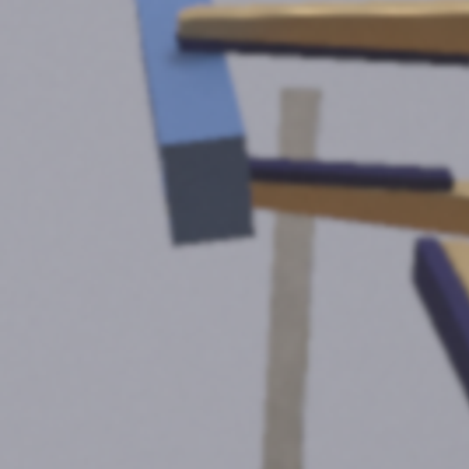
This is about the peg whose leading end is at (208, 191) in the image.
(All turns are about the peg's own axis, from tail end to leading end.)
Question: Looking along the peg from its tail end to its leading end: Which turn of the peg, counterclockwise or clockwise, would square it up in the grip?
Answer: counterclockwise
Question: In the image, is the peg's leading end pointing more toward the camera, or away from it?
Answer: toward
